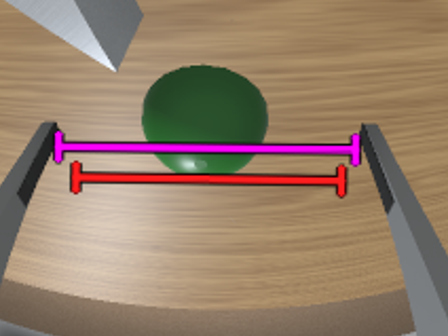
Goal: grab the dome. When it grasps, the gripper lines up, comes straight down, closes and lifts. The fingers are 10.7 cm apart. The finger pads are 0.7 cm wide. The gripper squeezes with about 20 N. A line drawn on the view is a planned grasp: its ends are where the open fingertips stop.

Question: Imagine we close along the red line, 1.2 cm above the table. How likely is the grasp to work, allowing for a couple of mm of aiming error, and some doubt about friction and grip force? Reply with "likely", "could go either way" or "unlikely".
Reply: unlikely
